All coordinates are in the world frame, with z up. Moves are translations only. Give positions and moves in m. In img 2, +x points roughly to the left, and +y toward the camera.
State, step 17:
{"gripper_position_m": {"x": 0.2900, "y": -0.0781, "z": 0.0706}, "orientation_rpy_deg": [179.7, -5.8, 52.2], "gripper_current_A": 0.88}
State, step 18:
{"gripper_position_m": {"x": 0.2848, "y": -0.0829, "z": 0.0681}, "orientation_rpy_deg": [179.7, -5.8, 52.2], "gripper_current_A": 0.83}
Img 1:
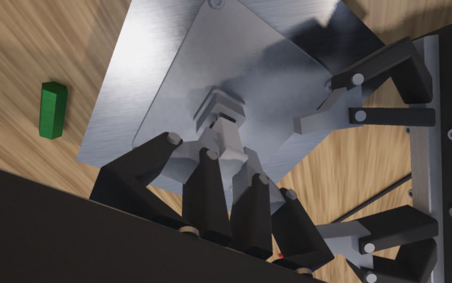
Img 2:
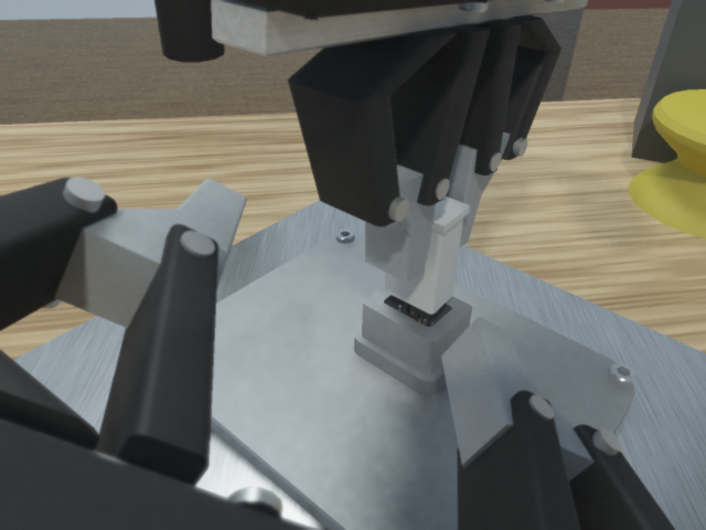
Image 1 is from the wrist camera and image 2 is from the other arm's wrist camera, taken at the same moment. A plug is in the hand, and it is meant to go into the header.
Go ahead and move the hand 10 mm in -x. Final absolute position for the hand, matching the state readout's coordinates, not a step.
{"x": 0.2748, "y": -0.0829, "z": 0.0681}
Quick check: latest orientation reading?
[179.7, -5.8, 52.2]
